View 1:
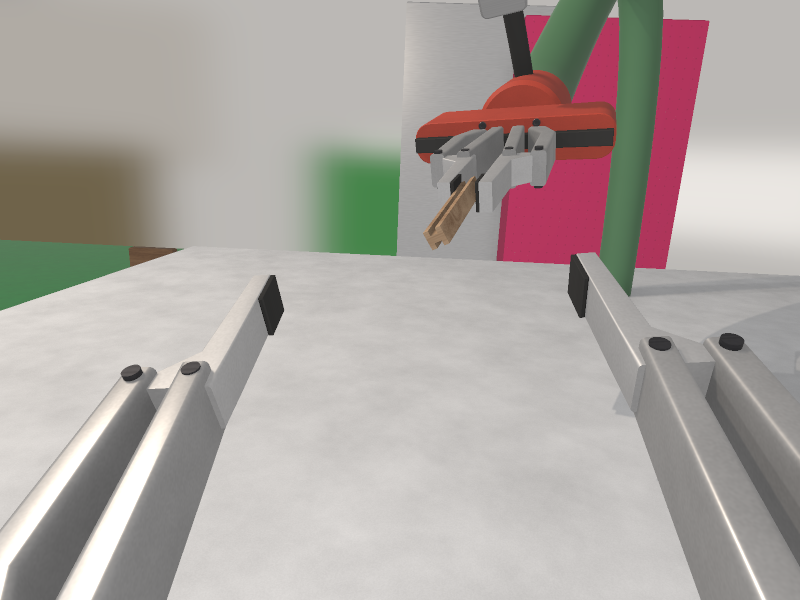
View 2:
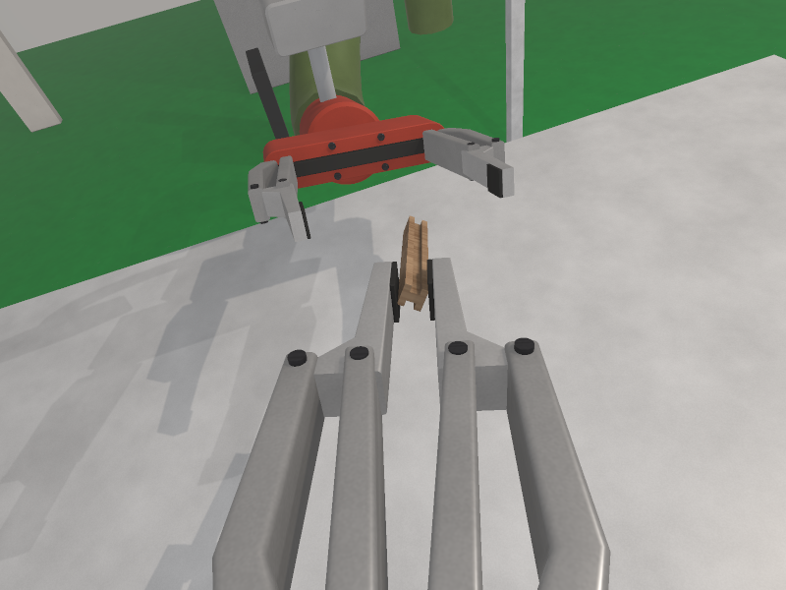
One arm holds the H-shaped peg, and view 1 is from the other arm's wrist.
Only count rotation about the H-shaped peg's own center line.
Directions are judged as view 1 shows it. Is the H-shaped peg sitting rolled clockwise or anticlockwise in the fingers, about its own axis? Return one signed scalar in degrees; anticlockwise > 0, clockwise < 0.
24.2
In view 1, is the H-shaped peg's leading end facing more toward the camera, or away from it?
Toward
